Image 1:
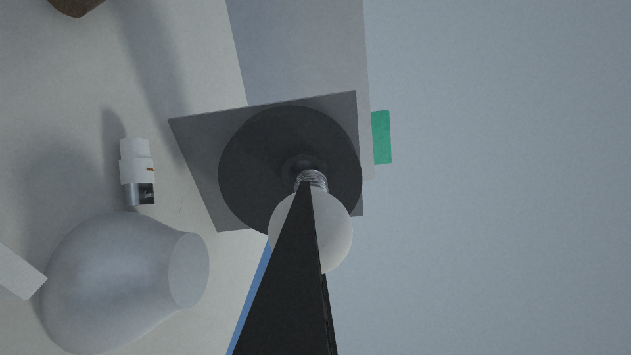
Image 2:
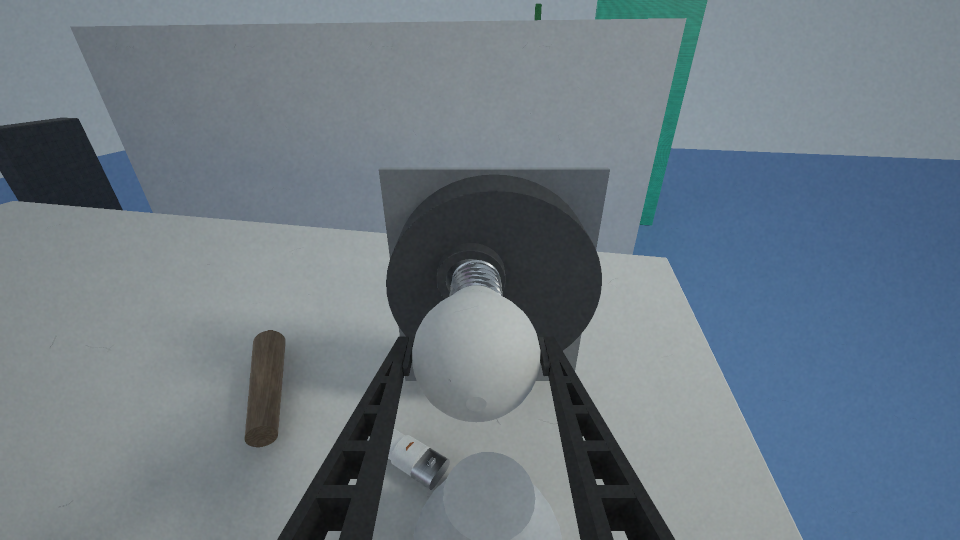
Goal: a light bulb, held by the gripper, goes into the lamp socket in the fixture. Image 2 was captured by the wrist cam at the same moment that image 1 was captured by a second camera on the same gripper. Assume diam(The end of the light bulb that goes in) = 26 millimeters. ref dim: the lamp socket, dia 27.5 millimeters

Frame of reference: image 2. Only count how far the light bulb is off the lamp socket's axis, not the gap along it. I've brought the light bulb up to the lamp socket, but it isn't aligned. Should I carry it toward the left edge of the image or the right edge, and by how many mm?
The left edge, 3 mm
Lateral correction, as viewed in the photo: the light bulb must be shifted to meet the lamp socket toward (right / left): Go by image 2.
Left
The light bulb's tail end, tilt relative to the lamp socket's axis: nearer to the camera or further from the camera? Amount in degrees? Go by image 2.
0°
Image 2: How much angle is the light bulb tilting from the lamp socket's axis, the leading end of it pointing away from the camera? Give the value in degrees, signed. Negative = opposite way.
0
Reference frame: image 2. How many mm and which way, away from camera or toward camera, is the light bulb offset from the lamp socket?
5 mm toward the camera.
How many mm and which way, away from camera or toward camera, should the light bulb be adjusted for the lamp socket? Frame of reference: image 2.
5 mm away from the camera.
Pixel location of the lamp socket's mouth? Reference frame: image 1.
(304, 175)
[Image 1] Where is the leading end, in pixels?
(311, 182)
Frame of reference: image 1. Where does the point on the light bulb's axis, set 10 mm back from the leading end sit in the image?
(311, 189)
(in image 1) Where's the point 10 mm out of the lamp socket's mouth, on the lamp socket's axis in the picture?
(303, 182)
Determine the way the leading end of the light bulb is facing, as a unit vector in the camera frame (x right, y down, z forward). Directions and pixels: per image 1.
[0.00, -0.50, 0.87]
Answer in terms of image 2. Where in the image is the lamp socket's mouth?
(471, 281)
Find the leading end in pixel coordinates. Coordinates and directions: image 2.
(476, 280)
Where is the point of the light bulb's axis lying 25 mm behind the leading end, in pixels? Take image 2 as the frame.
(476, 308)
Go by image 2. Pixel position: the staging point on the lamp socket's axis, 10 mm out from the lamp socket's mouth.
(470, 291)
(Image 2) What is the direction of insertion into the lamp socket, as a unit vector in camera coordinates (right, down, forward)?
[0.00, -0.50, 0.87]
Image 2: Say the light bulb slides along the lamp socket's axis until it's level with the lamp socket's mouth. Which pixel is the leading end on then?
(476, 272)
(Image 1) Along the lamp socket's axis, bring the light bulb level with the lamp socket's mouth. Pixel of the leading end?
(311, 178)
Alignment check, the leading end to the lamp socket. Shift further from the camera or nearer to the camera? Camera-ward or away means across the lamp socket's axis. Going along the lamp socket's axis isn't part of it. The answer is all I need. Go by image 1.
Nearer
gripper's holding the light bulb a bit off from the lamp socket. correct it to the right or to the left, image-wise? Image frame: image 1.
to the left
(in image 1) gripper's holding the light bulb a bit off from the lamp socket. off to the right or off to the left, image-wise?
to the right
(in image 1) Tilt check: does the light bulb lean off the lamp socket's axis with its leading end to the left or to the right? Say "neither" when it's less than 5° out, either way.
neither
